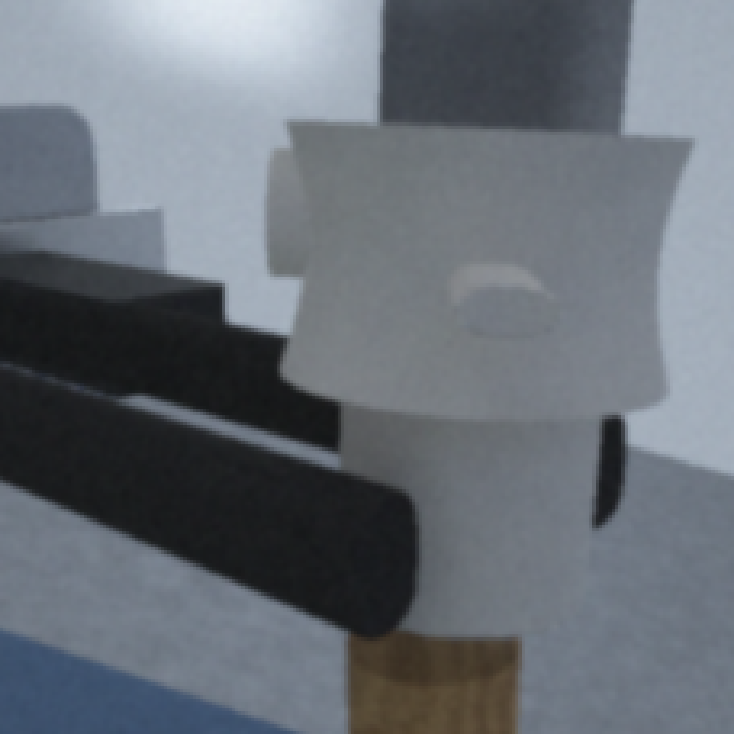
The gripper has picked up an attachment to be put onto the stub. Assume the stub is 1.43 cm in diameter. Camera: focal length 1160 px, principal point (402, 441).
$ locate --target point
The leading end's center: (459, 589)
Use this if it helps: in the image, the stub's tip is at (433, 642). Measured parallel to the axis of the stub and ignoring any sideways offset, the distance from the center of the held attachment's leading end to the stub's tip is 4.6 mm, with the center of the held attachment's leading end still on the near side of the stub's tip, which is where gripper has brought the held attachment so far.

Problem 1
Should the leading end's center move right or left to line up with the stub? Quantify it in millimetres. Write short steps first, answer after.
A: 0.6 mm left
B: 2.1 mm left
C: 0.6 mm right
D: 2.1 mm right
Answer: Leading end at (459, 589), stub at (433, 642)
Gap along the axis ≈ 4.6 mm
Pushed straight on, it lands at (459, 640)
Its miss has a component of 25.5 px right
Scale that way ≈ 12.27 px/mm
Offset = 25.5 / 12.27 = 2.1 mm
Answer: B

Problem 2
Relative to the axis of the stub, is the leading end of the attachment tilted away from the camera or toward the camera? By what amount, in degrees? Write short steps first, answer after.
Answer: Leading end at (459, 589)
30 mm back along its center line: (483, 210)
If it were straight, that would be at (466, 211)
The difference has a component of 2.6 px away from the camera
At about 1.59 px/mm, that's 2.6 / 1.59 = 1.6 mm
Its tail end leans asin(1.6 / 30) = 3° that way, so its leading end points toward the camera
Answer: Toward, 3°

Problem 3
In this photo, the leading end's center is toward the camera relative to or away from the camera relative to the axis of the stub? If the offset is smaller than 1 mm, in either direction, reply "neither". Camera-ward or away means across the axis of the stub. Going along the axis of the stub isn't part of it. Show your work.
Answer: Leading end at (459, 589), stub at (433, 642)
Gap along the axis ≈ 4.6 mm
Pushed straight on, it lands at (459, 640)
Its miss has a component of 2.0 px away from the camera
Scale that way ≈ 5.74 px/mm
Offset = 2.0 / 5.74 = 0.3 mm
Answer: neither

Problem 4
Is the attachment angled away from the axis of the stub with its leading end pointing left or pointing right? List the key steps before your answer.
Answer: Leading end at (459, 589)
30 mm back along its center line: (483, 210)
If it were straight, that would be at (466, 211)
The difference has a component of 17.5 px right
At about 13.67 px/mm, that's 17.5 / 13.67 = 1.3 mm
Its tail end leans asin(1.3 / 30) = 2° that way, so its leading end points left
Answer: Left
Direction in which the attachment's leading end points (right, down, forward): [-0.04, 0.97, 0.25]
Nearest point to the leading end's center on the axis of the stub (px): (433, 590)
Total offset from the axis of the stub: 2.1 mm
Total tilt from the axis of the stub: 4°
